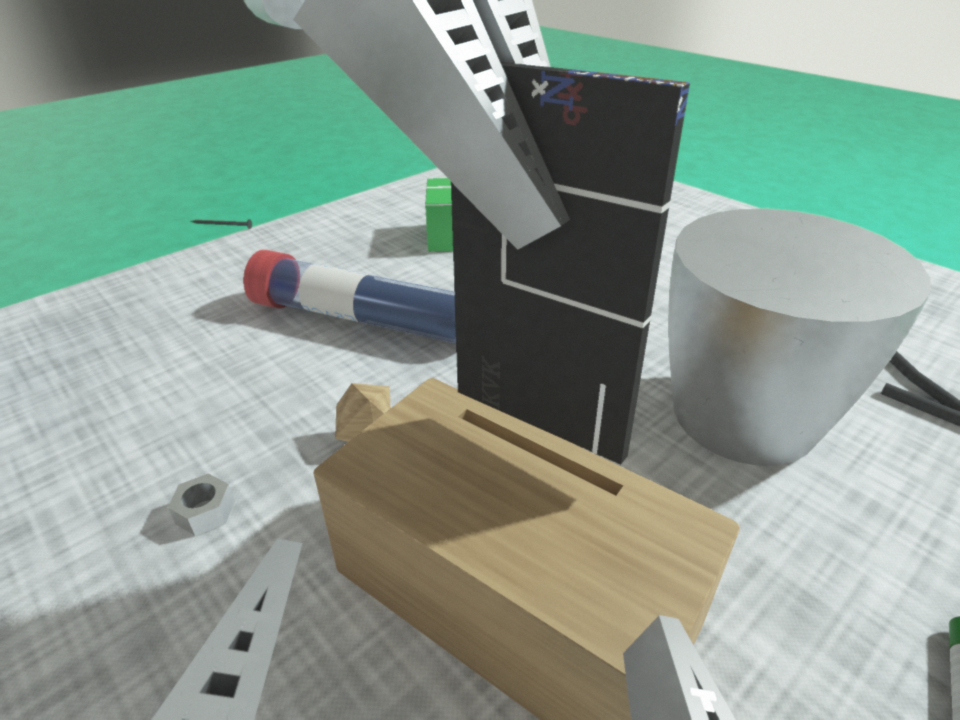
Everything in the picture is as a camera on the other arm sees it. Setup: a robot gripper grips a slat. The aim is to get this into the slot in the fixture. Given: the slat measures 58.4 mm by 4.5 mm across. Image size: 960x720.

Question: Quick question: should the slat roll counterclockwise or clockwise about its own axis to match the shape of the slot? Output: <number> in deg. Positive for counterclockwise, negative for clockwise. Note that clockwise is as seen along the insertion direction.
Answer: 0
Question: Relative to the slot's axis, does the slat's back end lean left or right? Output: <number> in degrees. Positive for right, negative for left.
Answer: 0
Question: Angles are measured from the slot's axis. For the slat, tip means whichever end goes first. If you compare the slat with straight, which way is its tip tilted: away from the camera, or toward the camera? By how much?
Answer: Toward the camera, 3 degrees
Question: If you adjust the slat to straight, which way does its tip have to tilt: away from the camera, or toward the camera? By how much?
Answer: Away from the camera, 3 degrees
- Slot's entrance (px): (535, 449)
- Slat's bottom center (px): (536, 422)
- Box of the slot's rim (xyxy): [457, 408, 623, 496]
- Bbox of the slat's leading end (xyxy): [457, 386, 627, 465]
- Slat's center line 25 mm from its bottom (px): (540, 354)
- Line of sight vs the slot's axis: 45 degrees
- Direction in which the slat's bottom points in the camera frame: [0.01, 0.83, 0.56]
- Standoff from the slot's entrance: 11.5 mm
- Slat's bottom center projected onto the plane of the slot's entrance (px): (535, 449)
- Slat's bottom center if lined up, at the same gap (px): (537, 422)
